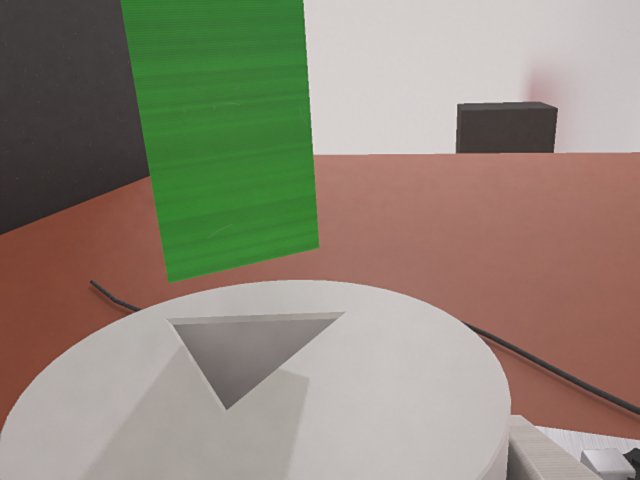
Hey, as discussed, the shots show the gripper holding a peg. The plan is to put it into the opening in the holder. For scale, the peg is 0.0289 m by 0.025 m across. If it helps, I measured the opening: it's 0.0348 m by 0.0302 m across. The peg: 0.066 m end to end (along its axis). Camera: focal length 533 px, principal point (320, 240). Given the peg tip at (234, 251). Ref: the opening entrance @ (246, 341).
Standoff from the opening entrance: 15.4 mm
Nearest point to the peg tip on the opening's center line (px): (238, 265)
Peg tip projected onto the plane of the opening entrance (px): (241, 322)

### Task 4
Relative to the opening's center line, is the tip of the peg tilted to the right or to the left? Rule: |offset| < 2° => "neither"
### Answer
neither

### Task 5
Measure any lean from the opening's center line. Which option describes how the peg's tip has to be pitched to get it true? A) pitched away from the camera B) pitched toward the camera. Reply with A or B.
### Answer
B

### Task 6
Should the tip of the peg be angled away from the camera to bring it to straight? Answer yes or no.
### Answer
no

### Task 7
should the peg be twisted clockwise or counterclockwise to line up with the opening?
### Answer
counterclockwise

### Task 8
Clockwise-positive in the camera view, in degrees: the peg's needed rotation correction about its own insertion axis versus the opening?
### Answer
-32°

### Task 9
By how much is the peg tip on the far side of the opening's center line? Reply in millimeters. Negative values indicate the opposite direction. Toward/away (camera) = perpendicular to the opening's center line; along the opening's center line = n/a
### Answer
+8.1

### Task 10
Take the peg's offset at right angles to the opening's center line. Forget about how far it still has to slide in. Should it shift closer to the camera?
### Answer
Yes

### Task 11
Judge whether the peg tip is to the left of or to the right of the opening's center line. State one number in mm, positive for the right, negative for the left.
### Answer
-0.5
